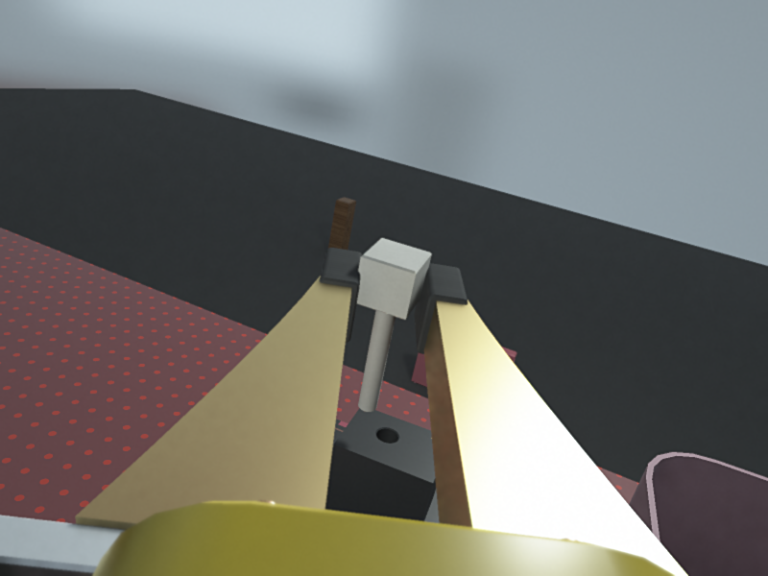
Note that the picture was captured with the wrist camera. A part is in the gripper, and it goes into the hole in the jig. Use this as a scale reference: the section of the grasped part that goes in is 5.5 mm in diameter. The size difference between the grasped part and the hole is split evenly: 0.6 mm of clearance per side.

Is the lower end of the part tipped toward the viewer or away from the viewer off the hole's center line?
Away

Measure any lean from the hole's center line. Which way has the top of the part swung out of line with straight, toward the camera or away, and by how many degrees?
Toward the camera, 4°

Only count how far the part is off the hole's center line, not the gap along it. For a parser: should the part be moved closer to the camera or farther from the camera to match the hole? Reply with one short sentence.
It should be moved farther from the camera.
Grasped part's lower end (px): [367, 407]
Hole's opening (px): [387, 435]
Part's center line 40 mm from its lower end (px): [390, 287]
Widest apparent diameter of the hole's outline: 22 px
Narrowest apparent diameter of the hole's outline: 14 px
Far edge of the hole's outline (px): [388, 428]
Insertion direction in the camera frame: [-0.19, 0.90, 0.39]
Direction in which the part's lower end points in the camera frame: [-0.17, 0.87, 0.46]
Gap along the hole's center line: 9.4 mm
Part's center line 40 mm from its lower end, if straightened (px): [393, 283]
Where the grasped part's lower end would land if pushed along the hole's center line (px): [361, 433]
